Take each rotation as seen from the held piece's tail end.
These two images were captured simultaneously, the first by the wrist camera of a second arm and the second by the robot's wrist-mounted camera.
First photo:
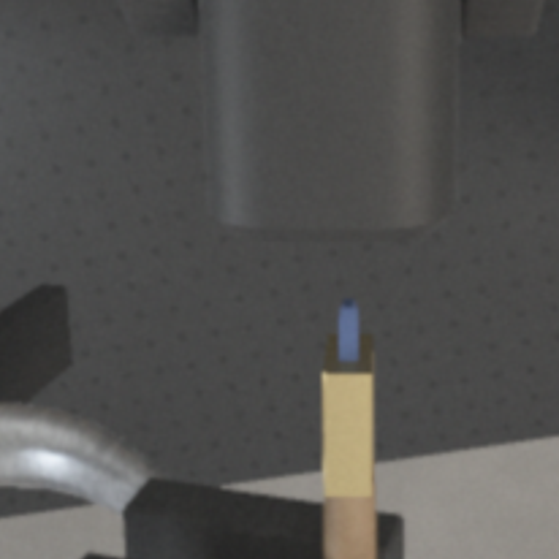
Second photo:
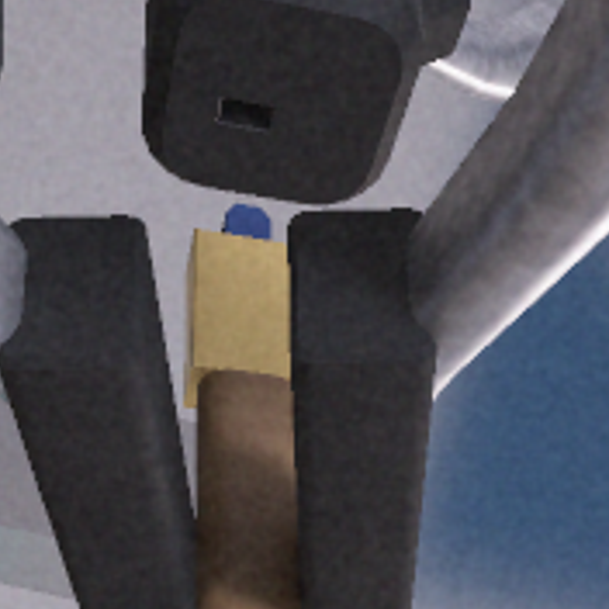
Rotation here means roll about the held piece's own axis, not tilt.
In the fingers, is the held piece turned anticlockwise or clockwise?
Clockwise
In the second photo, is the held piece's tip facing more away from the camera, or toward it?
Away
